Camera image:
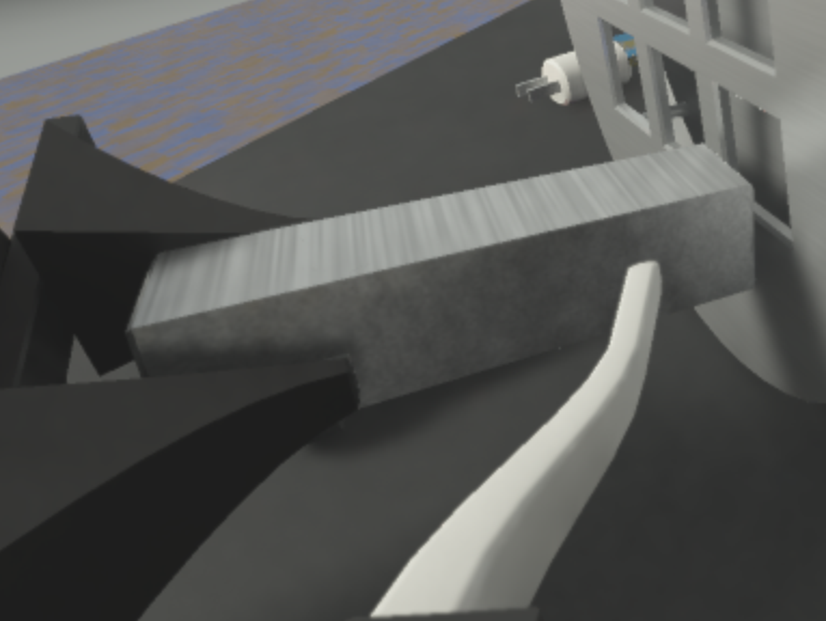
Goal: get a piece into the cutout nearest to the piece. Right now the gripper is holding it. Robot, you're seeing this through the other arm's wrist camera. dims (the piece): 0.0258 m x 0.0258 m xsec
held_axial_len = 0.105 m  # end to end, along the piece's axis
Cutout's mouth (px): [751, 162]
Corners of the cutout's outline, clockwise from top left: [714, 85], [778, 122], [790, 244], [728, 196]
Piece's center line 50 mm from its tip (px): [504, 269]
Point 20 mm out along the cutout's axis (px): [669, 190]
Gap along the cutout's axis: 5 mm
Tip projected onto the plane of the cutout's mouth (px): [750, 205]
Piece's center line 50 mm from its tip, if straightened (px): [511, 294]
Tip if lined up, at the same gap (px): [732, 169]
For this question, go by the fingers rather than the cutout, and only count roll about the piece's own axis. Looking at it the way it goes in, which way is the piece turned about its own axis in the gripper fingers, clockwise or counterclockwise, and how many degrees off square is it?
17° counterclockwise
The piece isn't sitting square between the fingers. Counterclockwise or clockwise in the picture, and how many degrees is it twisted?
Counterclockwise, 17°
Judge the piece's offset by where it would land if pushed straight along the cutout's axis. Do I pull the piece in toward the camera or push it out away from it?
Pull it in toward the camera, 9 mm.
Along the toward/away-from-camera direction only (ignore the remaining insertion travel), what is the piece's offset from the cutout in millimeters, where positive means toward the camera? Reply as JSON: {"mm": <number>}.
{"mm": -9}
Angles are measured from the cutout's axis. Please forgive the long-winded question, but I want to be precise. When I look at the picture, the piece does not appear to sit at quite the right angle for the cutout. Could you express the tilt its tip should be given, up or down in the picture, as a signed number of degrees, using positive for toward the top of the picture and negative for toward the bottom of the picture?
+6°
